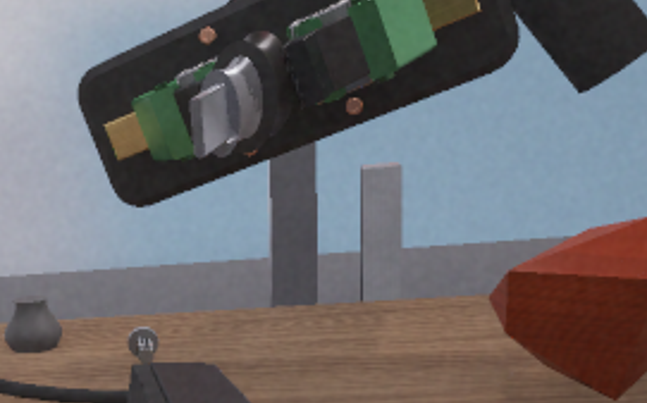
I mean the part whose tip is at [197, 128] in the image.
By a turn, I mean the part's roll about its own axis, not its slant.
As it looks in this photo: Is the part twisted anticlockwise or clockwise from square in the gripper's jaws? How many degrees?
clockwise, 15.7°
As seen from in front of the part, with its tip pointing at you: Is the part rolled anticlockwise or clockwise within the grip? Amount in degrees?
clockwise, 15.7°
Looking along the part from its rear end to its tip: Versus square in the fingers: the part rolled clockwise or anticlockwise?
anticlockwise
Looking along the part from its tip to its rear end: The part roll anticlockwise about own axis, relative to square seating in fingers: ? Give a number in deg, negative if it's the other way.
-15.7
